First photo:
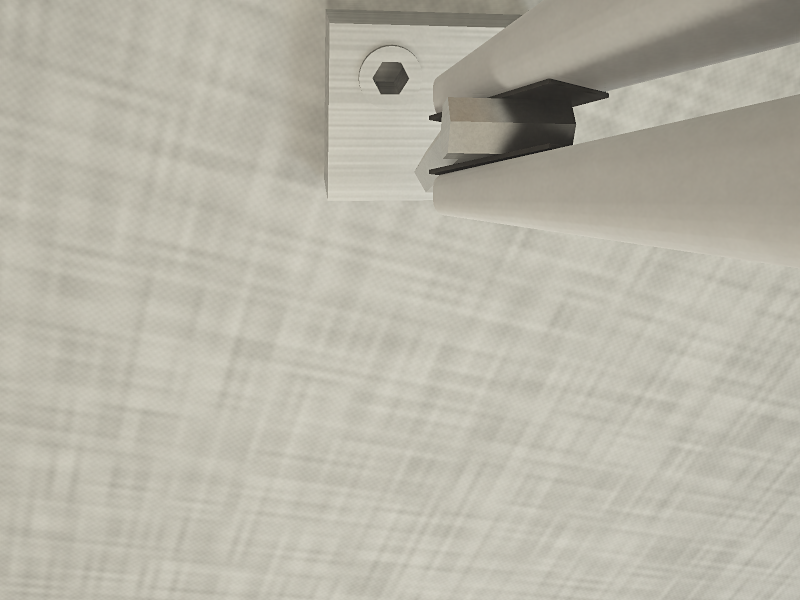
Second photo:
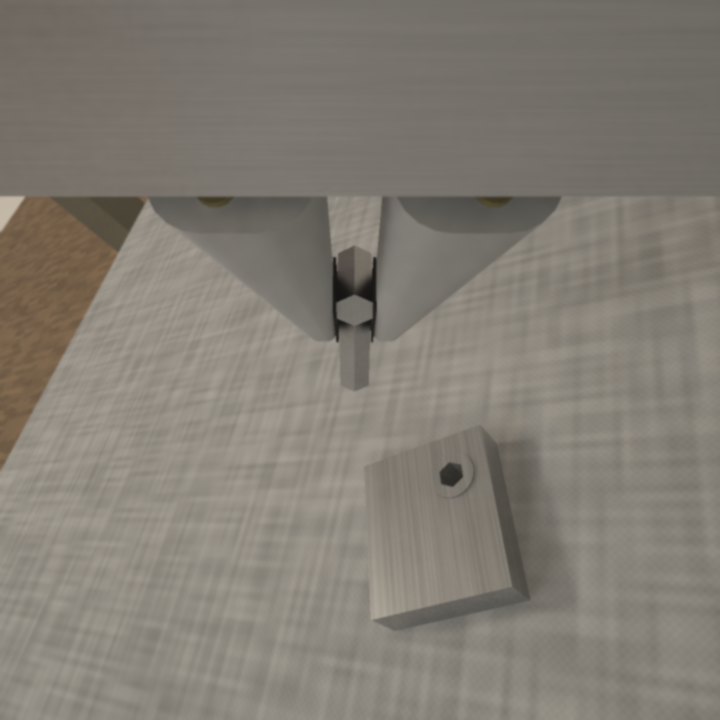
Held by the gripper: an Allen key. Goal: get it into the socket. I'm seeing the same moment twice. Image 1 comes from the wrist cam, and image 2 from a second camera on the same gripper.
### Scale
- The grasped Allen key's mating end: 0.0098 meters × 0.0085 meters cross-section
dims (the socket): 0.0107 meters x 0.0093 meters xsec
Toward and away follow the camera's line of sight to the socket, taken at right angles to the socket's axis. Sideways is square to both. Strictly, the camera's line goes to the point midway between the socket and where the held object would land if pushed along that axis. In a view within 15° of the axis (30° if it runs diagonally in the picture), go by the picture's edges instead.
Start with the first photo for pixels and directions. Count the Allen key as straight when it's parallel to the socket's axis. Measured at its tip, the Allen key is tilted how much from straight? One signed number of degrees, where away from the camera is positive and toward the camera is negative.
+31°
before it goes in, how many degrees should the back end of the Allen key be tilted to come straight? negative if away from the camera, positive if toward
-31°
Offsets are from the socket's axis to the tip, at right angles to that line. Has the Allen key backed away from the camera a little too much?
No
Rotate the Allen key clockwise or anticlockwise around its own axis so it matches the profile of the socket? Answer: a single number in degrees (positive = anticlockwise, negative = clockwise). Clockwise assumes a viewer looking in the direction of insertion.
1
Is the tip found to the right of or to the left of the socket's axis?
right
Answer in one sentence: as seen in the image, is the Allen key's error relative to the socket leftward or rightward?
Its error is rightward.
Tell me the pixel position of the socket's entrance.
(390, 78)
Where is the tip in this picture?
(437, 172)
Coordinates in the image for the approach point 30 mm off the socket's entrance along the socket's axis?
(407, 114)
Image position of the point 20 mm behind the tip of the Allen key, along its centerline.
(453, 154)
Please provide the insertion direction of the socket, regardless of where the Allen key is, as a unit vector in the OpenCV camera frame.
[-0.15, -0.55, 0.82]
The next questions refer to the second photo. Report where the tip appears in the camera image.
(354, 380)
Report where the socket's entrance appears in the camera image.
(451, 474)
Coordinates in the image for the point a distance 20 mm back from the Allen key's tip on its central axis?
(354, 332)
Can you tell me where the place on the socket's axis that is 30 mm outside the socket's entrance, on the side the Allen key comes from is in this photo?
(412, 439)
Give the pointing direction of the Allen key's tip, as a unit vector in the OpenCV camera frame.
[0.00, 0.69, 0.72]
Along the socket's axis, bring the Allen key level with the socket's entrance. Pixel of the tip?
(454, 473)
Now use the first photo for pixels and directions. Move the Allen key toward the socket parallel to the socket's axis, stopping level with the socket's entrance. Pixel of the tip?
(391, 73)
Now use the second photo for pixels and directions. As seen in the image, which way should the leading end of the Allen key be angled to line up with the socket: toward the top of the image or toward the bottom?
top
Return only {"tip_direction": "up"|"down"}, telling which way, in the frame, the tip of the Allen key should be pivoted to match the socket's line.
{"tip_direction": "up"}
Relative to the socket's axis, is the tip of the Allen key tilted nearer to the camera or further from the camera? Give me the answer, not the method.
further
